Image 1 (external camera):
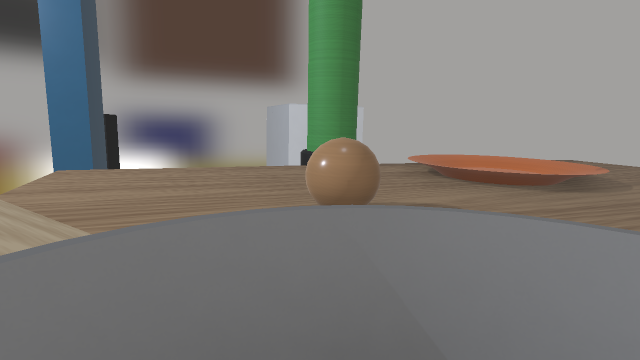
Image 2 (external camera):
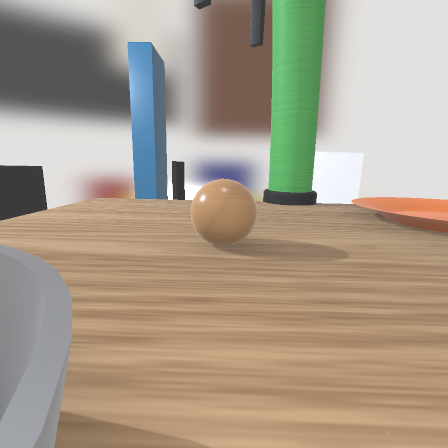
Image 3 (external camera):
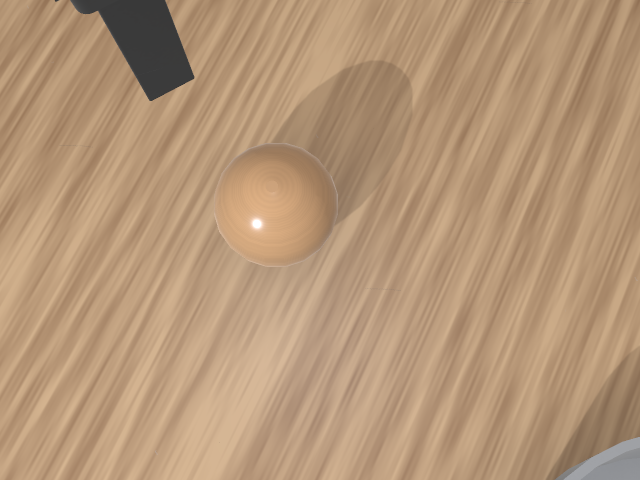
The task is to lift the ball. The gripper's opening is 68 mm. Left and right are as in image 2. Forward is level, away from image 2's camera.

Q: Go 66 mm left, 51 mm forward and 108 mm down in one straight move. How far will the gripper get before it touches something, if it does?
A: All the way
